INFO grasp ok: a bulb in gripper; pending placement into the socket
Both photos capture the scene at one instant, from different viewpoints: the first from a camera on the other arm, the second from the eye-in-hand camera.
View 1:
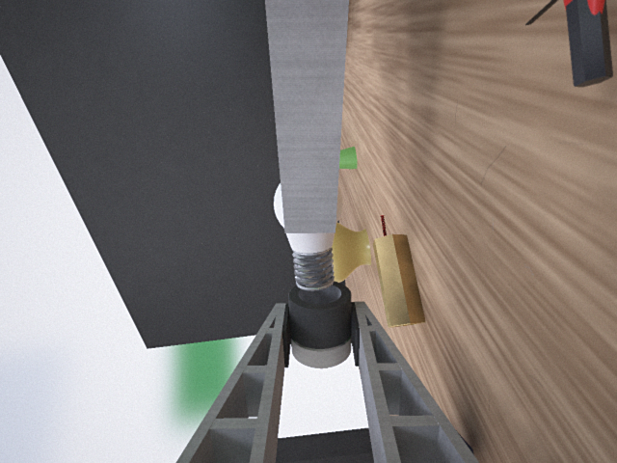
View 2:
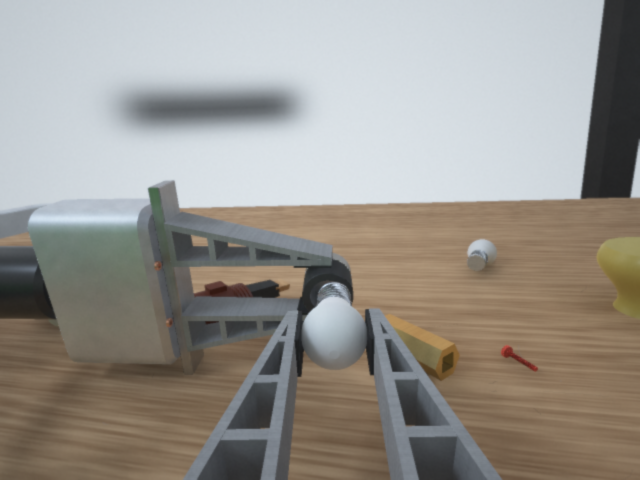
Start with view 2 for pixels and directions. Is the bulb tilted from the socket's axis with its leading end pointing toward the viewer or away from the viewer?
Away
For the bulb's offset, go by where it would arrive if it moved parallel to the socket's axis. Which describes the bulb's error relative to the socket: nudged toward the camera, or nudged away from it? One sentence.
It's nudged toward the camera.
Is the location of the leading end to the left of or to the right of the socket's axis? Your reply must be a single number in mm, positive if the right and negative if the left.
+3.2
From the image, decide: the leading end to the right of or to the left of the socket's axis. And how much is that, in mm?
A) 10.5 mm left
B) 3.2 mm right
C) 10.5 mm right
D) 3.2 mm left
B
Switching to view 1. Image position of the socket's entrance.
x=319, y=293
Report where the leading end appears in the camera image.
x=315, y=282
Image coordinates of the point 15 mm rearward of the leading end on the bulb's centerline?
x=312, y=249
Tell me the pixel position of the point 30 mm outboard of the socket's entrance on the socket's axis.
x=317, y=225
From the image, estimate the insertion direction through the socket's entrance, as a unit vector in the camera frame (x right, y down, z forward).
[0.04, 0.95, 0.32]
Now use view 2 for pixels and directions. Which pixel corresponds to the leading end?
x=334, y=296
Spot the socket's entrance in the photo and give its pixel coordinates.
x=327, y=296
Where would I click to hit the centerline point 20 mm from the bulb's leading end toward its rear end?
x=334, y=316
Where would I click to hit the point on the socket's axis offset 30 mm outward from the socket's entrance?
x=327, y=330
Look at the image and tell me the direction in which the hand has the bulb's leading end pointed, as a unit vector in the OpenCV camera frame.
[0.04, -0.30, 0.95]
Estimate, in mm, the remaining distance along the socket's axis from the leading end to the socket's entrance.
3.5 mm
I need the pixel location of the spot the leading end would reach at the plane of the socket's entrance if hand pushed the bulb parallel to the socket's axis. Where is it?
x=334, y=293
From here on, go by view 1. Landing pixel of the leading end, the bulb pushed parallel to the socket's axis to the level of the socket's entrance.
x=315, y=289
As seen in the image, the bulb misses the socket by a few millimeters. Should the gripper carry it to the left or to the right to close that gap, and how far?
To the right, 1.8 mm
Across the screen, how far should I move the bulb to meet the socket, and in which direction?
1.8 mm to the right
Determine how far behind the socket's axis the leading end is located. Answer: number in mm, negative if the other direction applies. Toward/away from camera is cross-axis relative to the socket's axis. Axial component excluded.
+3.3
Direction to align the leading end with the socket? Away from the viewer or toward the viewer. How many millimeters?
3.3 mm toward
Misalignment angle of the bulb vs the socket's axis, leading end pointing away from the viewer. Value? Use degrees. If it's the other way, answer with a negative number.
+0.4
